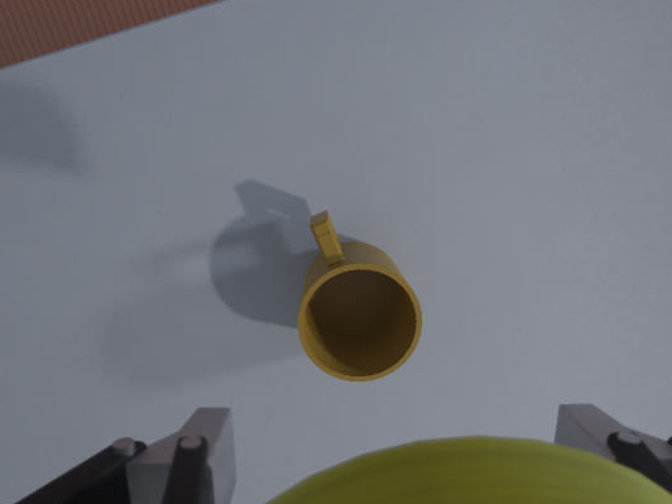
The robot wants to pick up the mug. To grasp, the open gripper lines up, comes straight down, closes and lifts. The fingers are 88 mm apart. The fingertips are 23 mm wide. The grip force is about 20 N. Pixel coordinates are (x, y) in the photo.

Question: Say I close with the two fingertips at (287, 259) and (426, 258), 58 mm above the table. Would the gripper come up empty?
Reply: No
